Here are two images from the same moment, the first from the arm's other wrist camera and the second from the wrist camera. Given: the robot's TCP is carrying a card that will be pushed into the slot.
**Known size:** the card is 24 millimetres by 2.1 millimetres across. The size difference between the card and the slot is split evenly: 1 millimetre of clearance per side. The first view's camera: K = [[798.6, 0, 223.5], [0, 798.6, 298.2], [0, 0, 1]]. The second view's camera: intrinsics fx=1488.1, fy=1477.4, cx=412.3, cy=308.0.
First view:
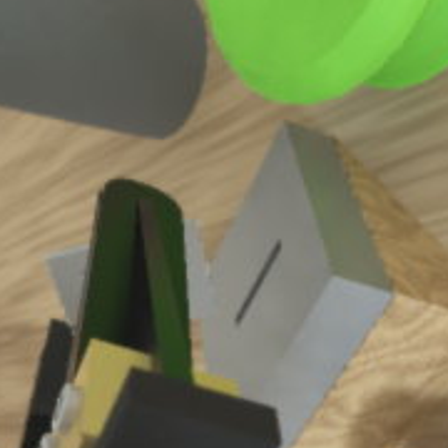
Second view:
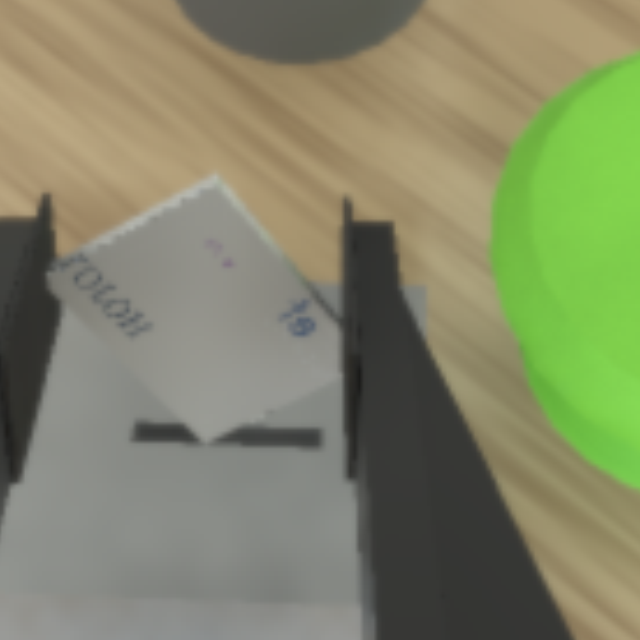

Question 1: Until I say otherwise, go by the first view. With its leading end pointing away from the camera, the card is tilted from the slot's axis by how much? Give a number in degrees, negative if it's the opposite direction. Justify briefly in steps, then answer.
If it were straight, the card would be seen about 74° from end-on
It's seen about 88° from end-on
Its rear end leans 88 - 74 = 14° farther from the camera, so its leading end points closer to the camera
So: -14
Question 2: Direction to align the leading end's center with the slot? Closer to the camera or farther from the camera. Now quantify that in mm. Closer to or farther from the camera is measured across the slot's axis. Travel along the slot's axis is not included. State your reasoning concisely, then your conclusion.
The first view: leading end at [207, 266], slot at [257, 284]
The second view: leading end at [286, 399], slot at [227, 435]
Let g be the gap along the axis, d the offset away from the first view's camera, and s the offset downward in the first view
s ≈ -0.7 mm
In the first view it looks 11.3 mm out along the axis: 0.94 g + 0.34 d = 11.3
In the second view it looks 7.4 mm across the axis (right is positive): -0.42 d - 0.91 s = 7.4
Solving: g = 17.8 mm, d = -16.1 mm
So: 16.1 mm farther
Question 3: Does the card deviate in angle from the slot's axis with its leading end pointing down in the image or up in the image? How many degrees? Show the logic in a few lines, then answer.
Leading end at [207, 266]
30 mm back along its center line: [71, 301]
If it were straight, that would be at [71, 227]
The difference has a component of 72.4 px down in the image
At about 4.8 px/mm, that's 72.4 / 4.8 = 15.1 mm
Its rear end leans asin(15.1 / 30) = 30° that way, so its leading end points up in the image
So: 30 degrees up
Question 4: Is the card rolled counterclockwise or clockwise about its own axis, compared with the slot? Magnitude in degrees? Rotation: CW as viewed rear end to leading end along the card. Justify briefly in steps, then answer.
Across its leading end, its midline runs from [196, 219] to [217, 310]
Matched to the slot, that would run from [197, 221] to [216, 308]
So it's rolled about 4° counterclockwise
So: 4 degrees counterclockwise
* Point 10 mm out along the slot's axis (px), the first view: [219, 273]
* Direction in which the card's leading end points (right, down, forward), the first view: [0.97, -0.24, 0.04]
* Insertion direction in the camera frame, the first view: [0.92, 0.26, 0.30]
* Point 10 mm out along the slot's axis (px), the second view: [224, 378]
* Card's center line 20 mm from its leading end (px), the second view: [190, 295]
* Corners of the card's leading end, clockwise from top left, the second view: [206, 432], [369, 353], [370, 364], [206, 444]
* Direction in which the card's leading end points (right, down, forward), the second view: [0.50, 0.63, 0.59]
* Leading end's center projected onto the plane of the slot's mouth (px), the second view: [288, 503]
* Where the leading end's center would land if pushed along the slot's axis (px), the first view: [281, 288]
